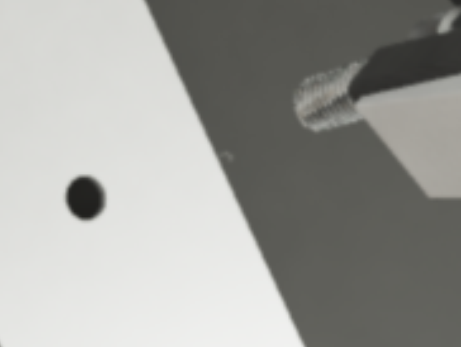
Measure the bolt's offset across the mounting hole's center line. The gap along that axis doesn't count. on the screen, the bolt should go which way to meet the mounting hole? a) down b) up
a

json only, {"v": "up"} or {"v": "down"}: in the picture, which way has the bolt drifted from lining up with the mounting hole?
{"v": "up"}

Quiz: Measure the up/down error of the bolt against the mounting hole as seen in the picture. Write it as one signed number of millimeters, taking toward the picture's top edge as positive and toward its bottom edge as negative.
+5.2 mm
